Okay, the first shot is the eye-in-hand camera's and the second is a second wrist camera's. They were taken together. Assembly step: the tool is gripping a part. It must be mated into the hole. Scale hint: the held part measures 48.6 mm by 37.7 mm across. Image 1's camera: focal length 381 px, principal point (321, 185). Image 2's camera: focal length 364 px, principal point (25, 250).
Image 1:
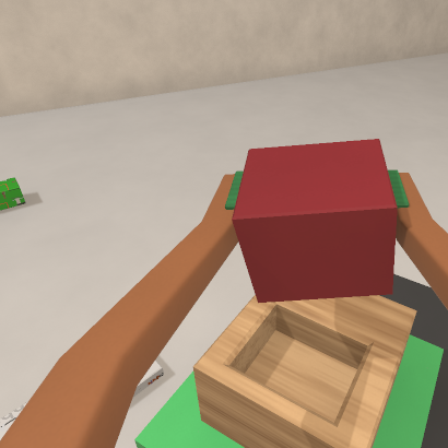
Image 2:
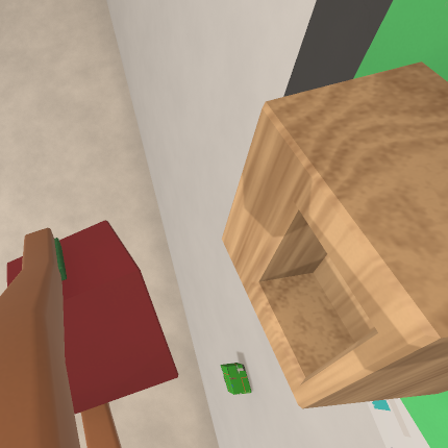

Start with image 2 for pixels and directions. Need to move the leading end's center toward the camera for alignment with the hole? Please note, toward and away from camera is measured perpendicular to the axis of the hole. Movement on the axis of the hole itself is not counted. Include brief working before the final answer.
Image 2: leading end at (141, 294), hole at (296, 299)
Image 1: leading end at (323, 259), hole at (301, 352)
Let g be the gap along the axis, d the offset away from image 2's camera, and s the offset downward in image 2
s ≈ -10.4 mm
In image 2 it looks 44.0 mm out along the axis: 0.91 g + 0.41 d + 0.02 s = 44.0
In image 1 it looks 5.5 mm across the axis (right is positive): -0.69 d - 0.73 s = 5.5
Solving: g = 47.2 mm, d = 3.0 mm
So: yes

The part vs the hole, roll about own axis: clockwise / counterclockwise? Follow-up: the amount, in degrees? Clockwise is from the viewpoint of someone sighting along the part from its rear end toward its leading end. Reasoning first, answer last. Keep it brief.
Across its leading end, its midline runs from (122, 242) to (158, 338)
Matched to the hole, that would run from (134, 263) to (147, 317)
So it's rolled about 27° counterclockwise
So: counterclockwise, 27°

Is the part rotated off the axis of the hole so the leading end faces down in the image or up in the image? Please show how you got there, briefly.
Leading end at (141, 294)
30 mm back along its center line: (66, 324)
If it were straight, that would be at (61, 308)
The difference has a component of 16.5 px down in the image
At about 2.69 px/mm, that's 16.5 / 2.69 = 6.1 mm
Its rear end leans asin(6.1 / 30) = 12° that way, so its leading end points up in the image
So: up
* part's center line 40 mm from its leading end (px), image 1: (314, 180)
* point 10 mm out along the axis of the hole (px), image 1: (302, 337)
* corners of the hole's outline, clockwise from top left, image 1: (276, 301), (368, 343), (334, 419), (229, 362)
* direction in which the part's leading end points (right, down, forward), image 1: [0.08, 0.78, 0.62]
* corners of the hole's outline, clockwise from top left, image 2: (293, 208), (369, 328), (299, 378), (253, 282)
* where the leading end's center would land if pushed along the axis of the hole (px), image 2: (282, 269)
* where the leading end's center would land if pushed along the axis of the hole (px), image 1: (315, 335)
